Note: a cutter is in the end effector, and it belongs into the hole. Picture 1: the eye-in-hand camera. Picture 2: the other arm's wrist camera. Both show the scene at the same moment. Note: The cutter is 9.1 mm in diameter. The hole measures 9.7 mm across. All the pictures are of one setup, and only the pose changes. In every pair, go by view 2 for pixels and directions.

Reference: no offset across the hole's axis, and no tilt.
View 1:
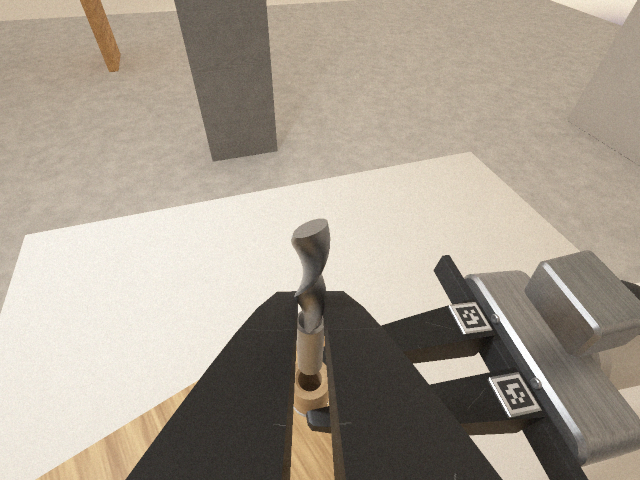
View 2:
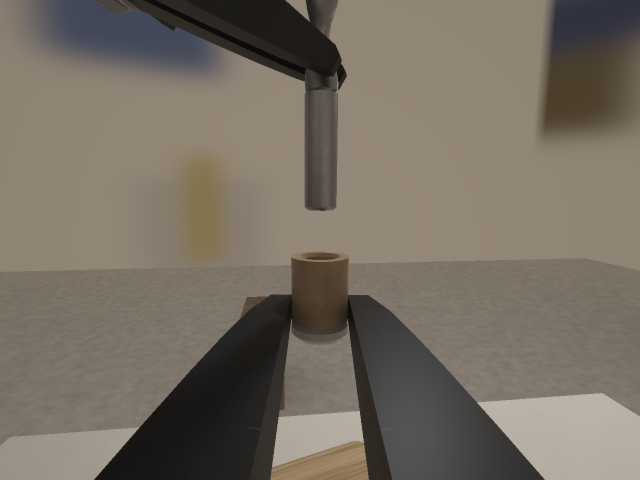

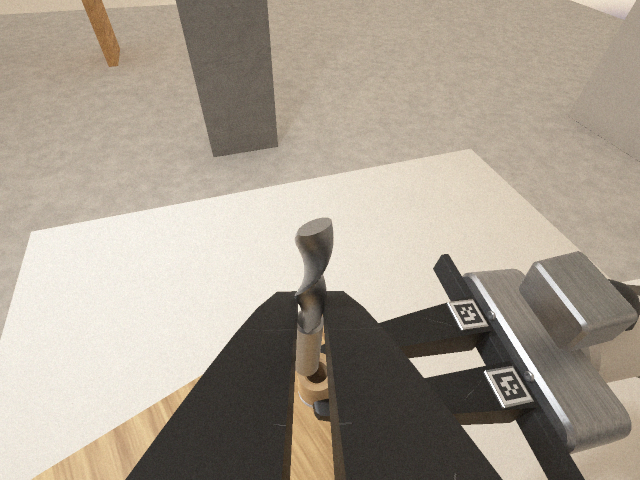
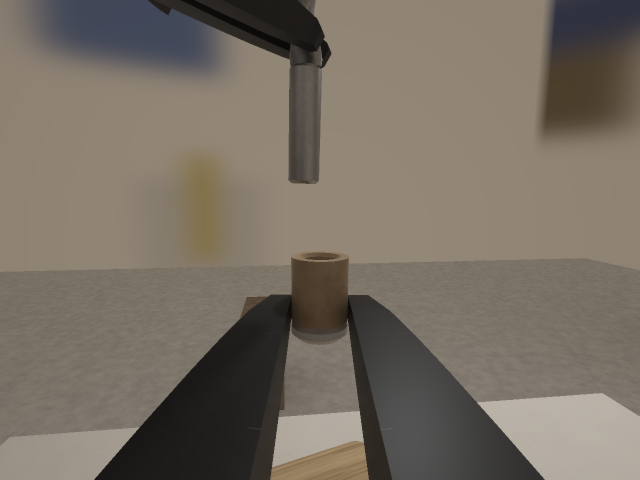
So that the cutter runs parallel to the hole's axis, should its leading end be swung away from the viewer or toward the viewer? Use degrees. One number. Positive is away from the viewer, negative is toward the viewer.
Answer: -2
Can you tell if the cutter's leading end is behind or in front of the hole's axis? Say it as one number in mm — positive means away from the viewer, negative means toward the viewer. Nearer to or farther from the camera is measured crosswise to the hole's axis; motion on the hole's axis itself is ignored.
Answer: +5
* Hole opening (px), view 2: (320, 256)
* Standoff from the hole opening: 21 mm

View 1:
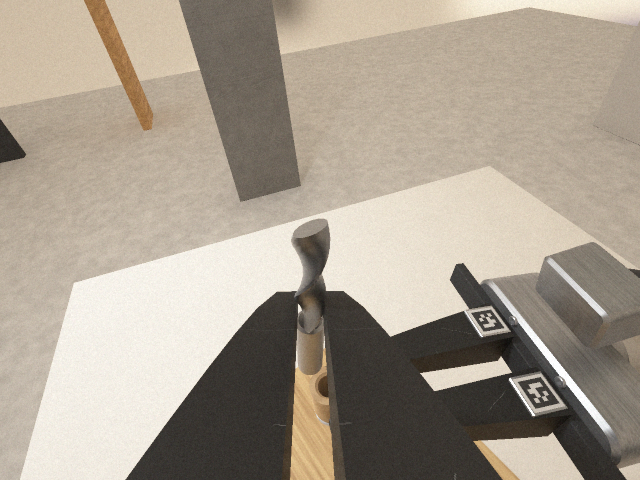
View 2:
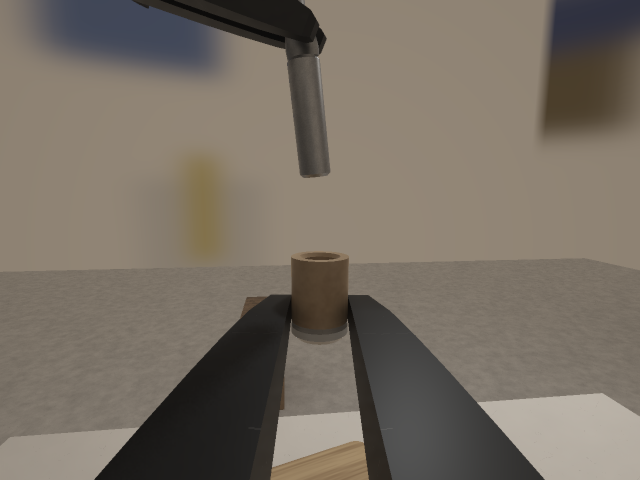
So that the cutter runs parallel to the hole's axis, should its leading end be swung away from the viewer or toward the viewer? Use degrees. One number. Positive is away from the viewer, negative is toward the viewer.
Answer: -6
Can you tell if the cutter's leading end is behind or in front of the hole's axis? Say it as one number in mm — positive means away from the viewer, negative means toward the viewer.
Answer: +6
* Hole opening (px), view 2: (320, 256)
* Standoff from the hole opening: 23 mm

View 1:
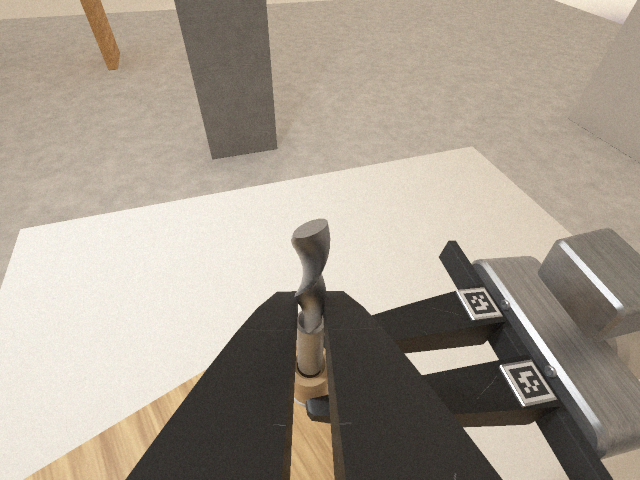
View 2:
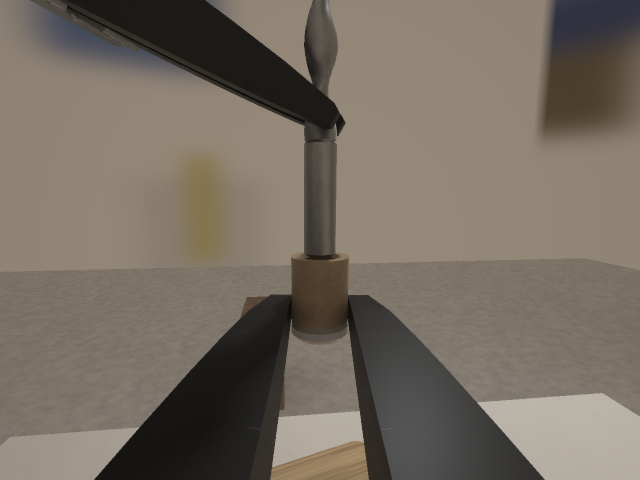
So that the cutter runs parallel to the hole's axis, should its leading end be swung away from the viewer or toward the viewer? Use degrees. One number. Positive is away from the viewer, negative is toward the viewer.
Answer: 0
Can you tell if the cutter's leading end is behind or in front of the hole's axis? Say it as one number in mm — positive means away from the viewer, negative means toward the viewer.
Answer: 0
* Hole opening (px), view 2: (320, 256)
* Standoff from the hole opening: 0 mm

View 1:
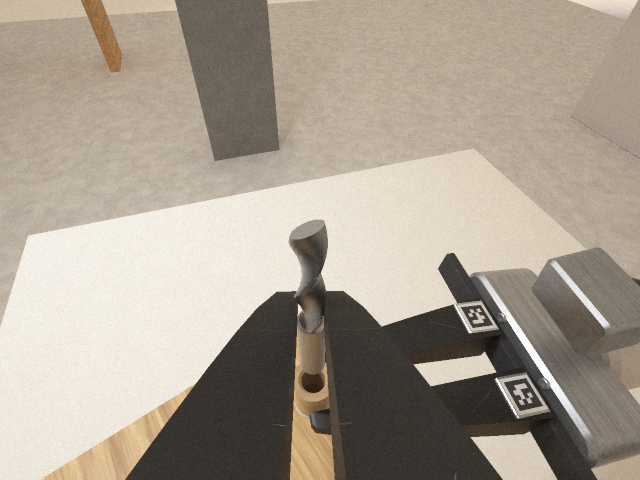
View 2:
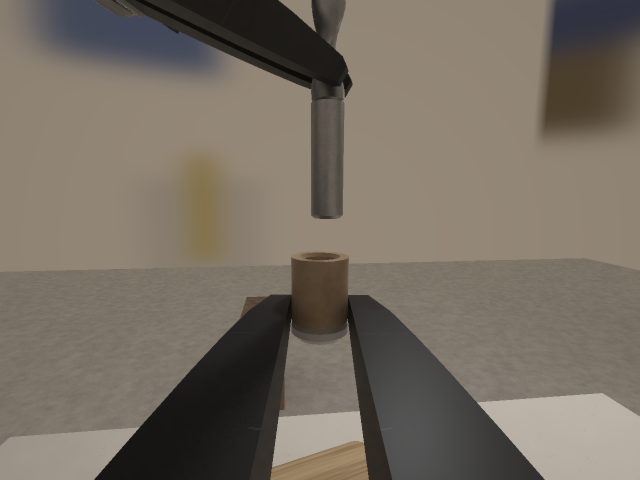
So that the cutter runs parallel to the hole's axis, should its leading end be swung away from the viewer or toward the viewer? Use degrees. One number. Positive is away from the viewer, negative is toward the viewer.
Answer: +1
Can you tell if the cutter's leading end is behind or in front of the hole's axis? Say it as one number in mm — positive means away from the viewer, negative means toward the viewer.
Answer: 0
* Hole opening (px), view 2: (320, 256)
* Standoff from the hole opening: 11 mm
